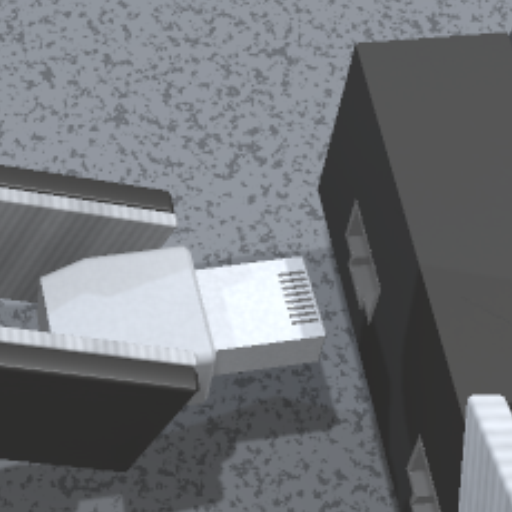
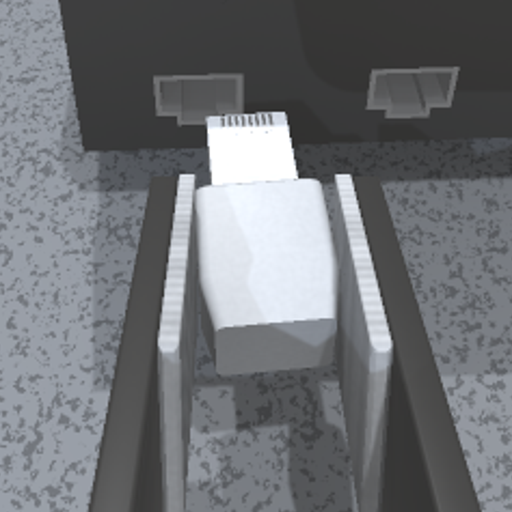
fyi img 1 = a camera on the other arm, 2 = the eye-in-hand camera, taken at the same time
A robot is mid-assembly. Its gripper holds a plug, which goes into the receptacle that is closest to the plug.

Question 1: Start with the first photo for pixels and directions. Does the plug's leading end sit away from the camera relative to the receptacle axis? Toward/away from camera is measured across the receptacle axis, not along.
No
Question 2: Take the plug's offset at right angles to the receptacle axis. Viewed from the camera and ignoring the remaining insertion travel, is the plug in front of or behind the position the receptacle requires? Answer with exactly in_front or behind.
in_front
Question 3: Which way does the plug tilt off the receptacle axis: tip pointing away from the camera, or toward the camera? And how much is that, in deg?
Away, 1°
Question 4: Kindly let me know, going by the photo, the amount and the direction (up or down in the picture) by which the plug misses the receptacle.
Down, 5.4 mm
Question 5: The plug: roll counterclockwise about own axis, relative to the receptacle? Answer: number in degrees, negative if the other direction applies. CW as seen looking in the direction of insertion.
0
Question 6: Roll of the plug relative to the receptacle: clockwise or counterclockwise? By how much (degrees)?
0°
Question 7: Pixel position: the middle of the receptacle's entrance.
(362, 261)
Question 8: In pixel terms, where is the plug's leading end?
(311, 308)
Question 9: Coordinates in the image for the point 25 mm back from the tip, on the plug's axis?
(120, 333)
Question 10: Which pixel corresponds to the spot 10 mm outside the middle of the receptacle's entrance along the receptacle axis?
(288, 267)
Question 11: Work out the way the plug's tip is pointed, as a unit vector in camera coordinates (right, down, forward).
[0.99, -0.10, 0.13]
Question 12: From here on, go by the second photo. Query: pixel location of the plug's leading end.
(245, 128)
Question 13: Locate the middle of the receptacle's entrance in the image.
(198, 95)
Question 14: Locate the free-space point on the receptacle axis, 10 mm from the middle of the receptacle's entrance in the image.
(199, 143)
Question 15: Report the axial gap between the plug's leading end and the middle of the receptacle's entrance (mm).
8.6 mm
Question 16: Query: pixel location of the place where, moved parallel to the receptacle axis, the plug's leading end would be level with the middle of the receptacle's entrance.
(242, 88)
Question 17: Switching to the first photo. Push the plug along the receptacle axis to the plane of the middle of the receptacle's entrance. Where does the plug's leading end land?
(376, 302)
